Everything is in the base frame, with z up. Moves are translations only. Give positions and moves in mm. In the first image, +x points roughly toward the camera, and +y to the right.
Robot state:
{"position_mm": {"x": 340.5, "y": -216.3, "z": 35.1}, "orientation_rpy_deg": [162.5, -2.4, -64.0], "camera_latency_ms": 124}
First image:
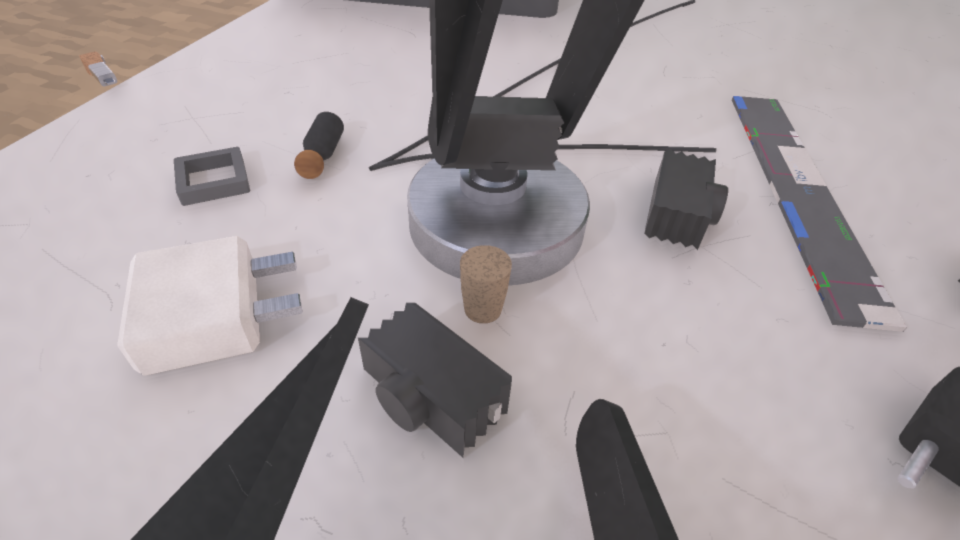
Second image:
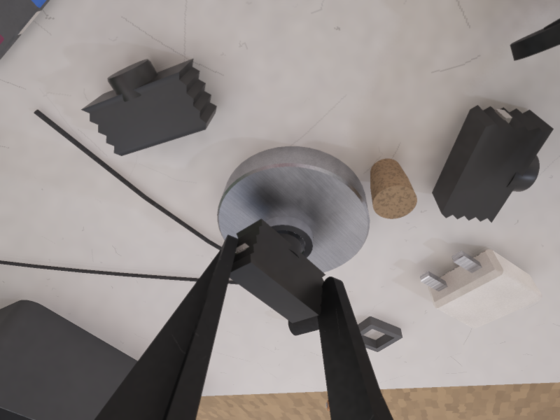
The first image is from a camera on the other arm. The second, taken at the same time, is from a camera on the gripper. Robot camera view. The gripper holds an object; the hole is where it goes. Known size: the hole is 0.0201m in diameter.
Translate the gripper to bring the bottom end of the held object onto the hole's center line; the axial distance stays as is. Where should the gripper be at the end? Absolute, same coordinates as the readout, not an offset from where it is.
{"x": 339.9, "y": -217.1, "z": 35.1}
